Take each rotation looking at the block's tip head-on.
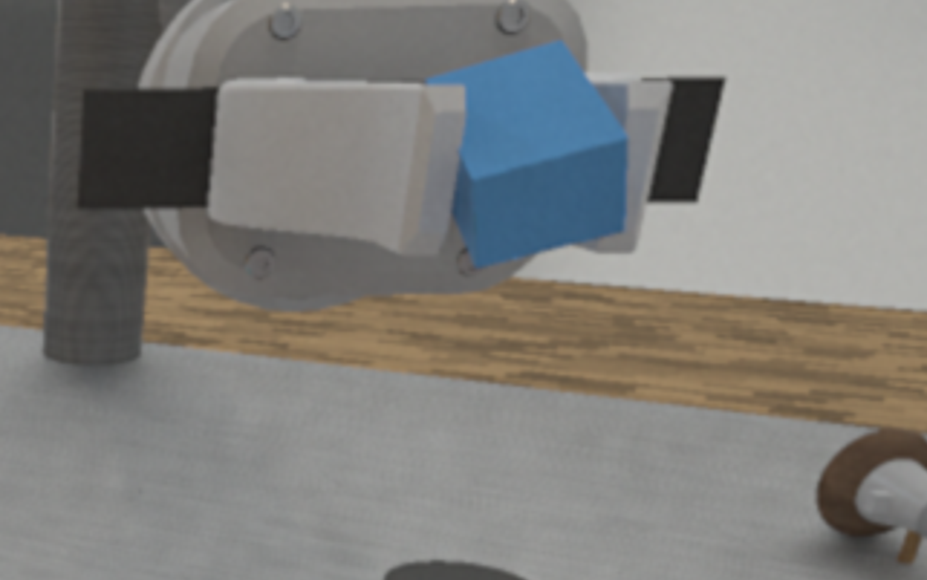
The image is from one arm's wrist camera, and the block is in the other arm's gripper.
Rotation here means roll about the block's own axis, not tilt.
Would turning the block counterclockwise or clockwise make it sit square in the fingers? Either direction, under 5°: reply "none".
Clockwise

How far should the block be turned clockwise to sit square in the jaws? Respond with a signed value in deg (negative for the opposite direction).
16

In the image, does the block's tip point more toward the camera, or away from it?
Toward
